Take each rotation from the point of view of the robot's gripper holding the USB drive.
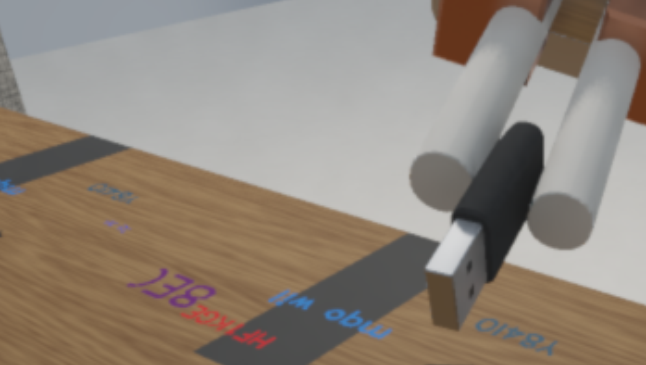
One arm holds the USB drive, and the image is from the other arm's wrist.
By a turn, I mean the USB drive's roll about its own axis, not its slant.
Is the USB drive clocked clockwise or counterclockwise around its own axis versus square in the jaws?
Clockwise
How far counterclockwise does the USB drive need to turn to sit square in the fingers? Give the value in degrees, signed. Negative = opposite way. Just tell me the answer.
13.0
